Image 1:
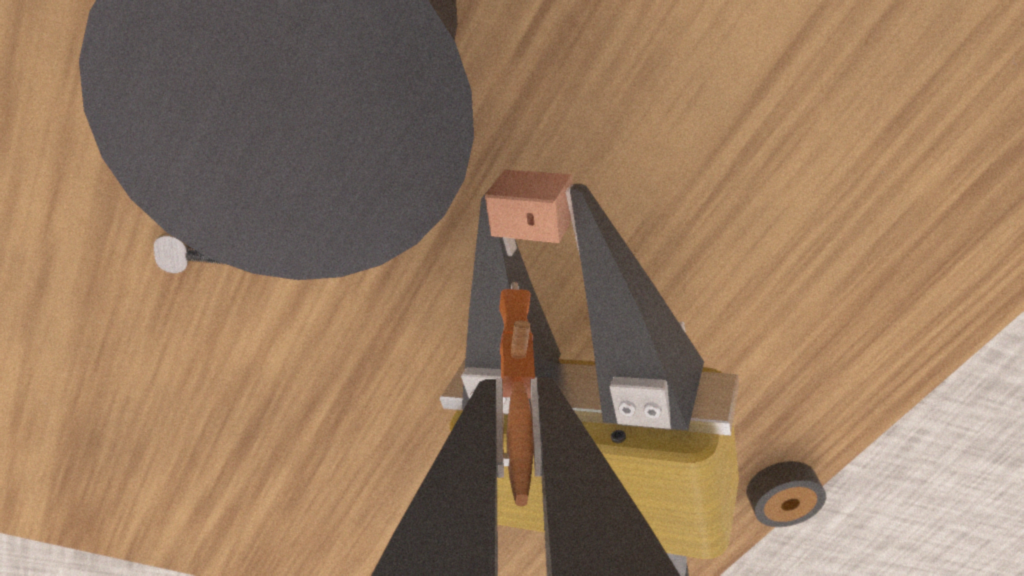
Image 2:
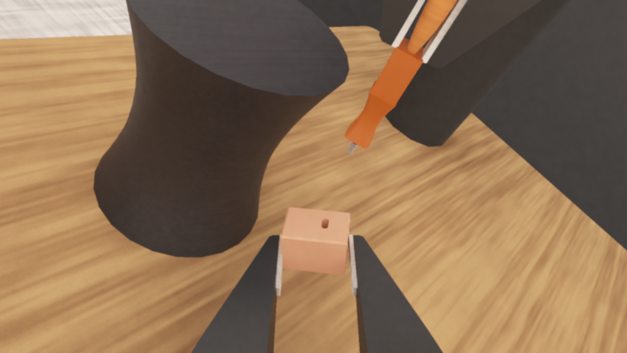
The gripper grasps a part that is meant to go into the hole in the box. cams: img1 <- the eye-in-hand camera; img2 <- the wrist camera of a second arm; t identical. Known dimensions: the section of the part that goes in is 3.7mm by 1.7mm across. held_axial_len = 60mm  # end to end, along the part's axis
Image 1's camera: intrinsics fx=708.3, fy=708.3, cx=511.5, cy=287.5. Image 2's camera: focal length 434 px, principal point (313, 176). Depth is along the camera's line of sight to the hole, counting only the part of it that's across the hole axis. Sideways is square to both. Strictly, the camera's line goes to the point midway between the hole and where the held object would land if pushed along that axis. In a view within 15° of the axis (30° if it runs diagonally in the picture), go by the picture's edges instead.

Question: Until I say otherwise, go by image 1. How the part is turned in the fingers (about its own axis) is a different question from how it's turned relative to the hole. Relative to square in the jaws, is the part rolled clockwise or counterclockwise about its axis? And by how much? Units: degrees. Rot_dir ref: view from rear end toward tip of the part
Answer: clockwise, 6°
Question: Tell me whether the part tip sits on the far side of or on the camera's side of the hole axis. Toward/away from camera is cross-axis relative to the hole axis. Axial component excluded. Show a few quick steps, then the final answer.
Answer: Image 1: tip at (514, 287), hole at (530, 219)
Image 2: tip at (351, 149), hole at (325, 223)
Let g be the gap along the axis, d the offset away from image 1's camera, and s the offset to the right in image 1
s ≈ 5.9 mm
In image 1 it looks 16.3 mm out along the axis: 0.61 g + 0.79 d - 0.02 s = 16.3
In image 2 it looks 20.5 mm out along the axis: 0.69 g - 0.57 d - 0.45 s = 20.5
Solving: g = 31.0 mm, d = -3.1 mm
Answer: camera's side
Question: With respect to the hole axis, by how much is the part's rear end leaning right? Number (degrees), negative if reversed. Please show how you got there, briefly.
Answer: Tip at (514, 287)
50 mm back along its center line: (520, 453)
If it were straight, that would be at (425, 436)
The difference has a component of 88.5 px right
At about 5.12 px/mm, that's 88.5 / 5.12 = 17.3 mm
Its rear end leans asin(17.3 / 50) = 20° that way, so its tip points left
Answer: 20
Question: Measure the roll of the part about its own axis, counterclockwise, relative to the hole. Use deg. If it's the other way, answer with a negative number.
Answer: -12
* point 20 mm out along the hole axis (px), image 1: (505, 258)
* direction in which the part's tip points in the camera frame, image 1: [-0.02, -0.64, 0.77]
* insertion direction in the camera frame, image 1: [0.35, -0.59, 0.73]
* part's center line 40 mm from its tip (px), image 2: (429, 21)
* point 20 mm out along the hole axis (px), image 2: (326, 176)
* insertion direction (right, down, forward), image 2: [0.00, 0.76, 0.65]
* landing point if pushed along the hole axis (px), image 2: (345, 226)
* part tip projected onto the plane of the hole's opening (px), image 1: (553, 222)
